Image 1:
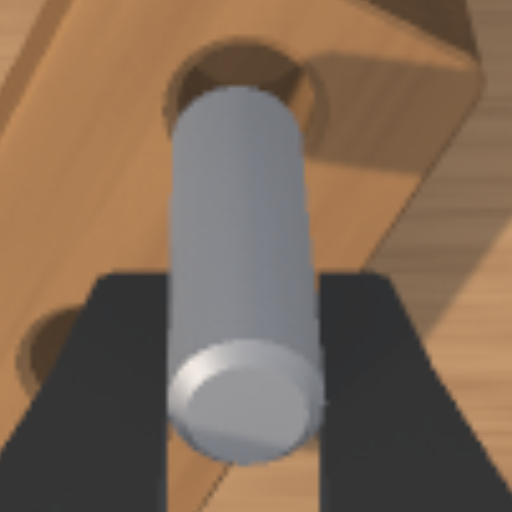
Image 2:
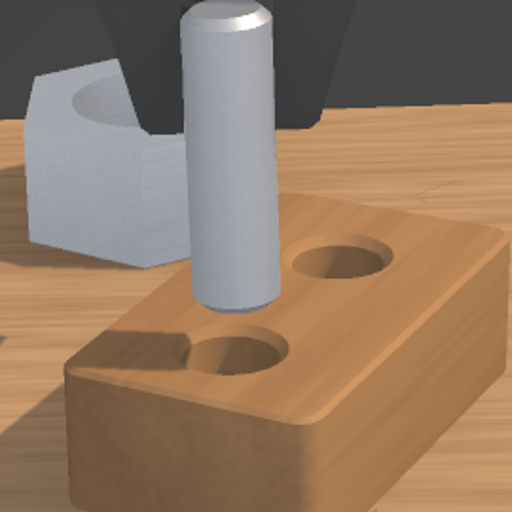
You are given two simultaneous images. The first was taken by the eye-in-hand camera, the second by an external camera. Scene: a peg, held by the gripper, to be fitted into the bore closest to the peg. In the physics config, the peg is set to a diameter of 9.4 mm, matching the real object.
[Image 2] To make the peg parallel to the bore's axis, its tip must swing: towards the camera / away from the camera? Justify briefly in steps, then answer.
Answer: Tip at (236, 301)
30 mm back along its center line: (226, 37)
If it were straight, that would be at (232, 40)
The difference has a component of 4.4 px away from the camera
At about 3.36 px/mm, that's 4.4 / 3.36 = 1.3 mm
Its rear end leans asin(1.3 / 30) = 2° that way, so its tip points towards the camera
So: away

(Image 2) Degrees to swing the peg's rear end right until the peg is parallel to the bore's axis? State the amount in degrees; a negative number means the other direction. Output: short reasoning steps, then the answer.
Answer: Tip at (236, 301)
30 mm back along its center line: (226, 37)
If it were straight, that would be at (232, 40)
The difference has a component of 6.2 px left
At about 9.77 px/mm, that's 6.2 / 9.77 = 0.6 mm
Its rear end leans asin(0.6 / 30) = 1° that way, so its tip points right
So: +1
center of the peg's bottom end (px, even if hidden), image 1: (236, 137)
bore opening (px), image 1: (246, 112)
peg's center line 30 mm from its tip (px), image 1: (245, 383)
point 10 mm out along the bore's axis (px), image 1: (246, 174)
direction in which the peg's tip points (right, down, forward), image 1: [-0.02, -0.59, 0.81]
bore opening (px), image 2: (230, 348)
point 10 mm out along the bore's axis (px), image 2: (229, 266)
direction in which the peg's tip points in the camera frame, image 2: [0.11, 0.91, 0.41]
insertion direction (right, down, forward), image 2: [0.10, 0.89, 0.45]
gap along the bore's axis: 6.4 mm
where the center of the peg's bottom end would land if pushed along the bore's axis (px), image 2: (237, 353)
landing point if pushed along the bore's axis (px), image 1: (236, 98)

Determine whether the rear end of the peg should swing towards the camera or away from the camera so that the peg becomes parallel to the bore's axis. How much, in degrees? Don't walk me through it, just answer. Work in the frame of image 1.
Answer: towards, 3°

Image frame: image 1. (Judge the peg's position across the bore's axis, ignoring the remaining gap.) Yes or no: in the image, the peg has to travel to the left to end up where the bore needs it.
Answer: No

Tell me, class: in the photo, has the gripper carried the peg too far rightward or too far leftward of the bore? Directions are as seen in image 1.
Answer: It has carried it too far leftward.

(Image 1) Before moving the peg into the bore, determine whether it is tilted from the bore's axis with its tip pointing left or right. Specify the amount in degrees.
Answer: left, 1°

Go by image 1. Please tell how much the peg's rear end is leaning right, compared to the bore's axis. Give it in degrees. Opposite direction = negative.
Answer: +1
